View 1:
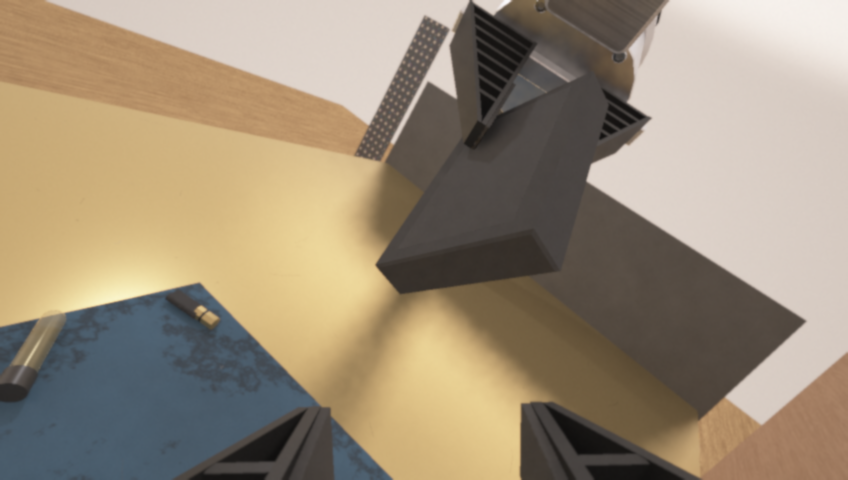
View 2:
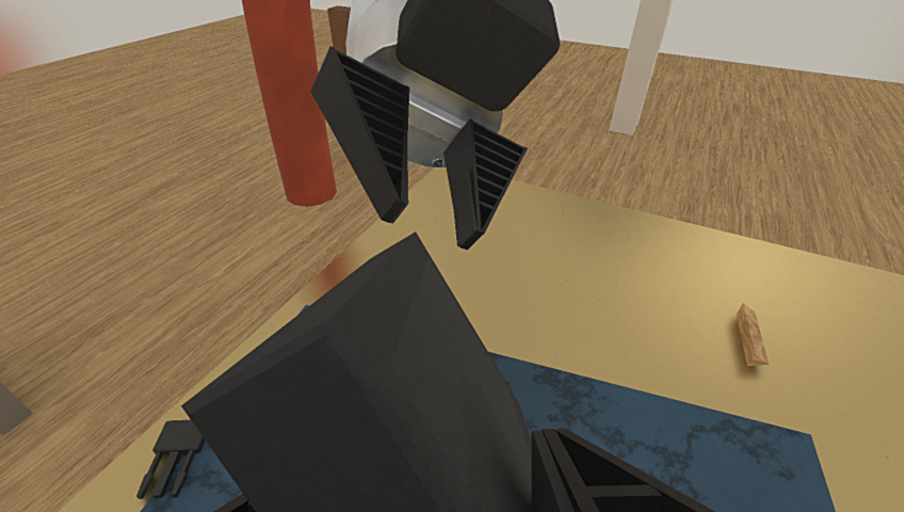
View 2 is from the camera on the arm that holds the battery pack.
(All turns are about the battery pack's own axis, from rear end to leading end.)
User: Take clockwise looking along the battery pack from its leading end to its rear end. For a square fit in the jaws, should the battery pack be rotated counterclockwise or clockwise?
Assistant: Counterclockwise
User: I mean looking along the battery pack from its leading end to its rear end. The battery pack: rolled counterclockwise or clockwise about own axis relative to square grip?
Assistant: Clockwise
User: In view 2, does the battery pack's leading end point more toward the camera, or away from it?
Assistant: Away
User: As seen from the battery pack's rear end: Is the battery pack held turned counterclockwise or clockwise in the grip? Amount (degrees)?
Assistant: Counterclockwise, 29°
